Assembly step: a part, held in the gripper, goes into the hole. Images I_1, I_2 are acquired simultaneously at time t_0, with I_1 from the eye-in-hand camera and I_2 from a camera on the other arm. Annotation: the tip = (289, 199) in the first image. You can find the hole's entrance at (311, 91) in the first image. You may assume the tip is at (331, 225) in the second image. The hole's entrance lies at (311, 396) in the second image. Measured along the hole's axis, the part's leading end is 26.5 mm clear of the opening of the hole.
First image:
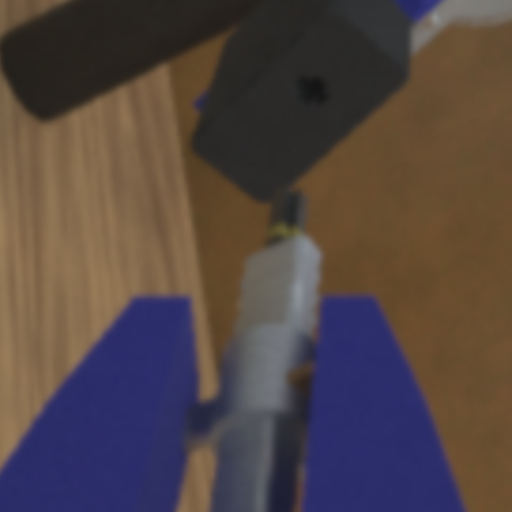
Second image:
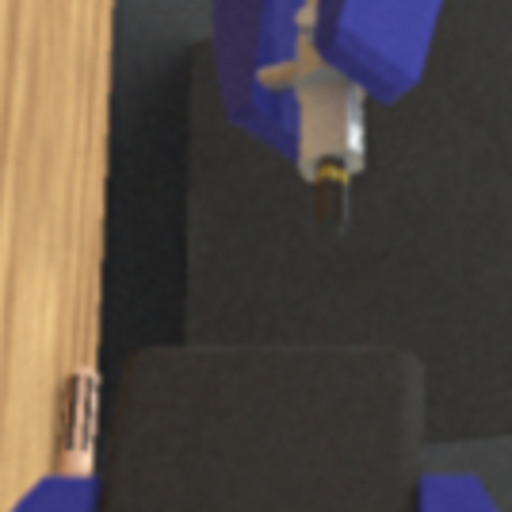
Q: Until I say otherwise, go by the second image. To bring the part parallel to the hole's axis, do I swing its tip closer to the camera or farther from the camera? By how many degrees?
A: closer, 5 degrees
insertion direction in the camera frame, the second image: [0.00, 0.68, -0.73]
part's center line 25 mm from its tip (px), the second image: (330, 83)
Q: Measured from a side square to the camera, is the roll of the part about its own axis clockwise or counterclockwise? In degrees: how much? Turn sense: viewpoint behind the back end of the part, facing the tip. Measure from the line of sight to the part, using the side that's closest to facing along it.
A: Unclear from this view: probably between 54 degrees clockwise and 14 degrees clockwise. I'd look again from closer, or from another side.
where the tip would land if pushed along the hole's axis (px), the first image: (312, 84)
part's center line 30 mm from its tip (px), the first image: (264, 411)
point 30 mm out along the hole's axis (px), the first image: (285, 226)
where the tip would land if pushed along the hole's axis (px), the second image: (319, 400)
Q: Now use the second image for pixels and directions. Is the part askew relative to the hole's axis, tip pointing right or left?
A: right
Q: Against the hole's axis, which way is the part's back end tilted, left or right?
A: left
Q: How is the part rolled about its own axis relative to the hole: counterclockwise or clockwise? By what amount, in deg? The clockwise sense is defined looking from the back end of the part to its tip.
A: Hard to tell from this view: somewhere between 30 degrees clockwise and 2 degrees counterclockwise. I'd look again from closer, or from another side.
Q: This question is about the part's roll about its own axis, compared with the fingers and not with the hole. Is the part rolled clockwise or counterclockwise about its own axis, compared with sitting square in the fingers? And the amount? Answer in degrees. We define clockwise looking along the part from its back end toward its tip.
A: Can't tell exactly from this view: somewhere between 25 degrees counterclockwise and 56 degrees counterclockwise. I'd look again from closer, or from another side.
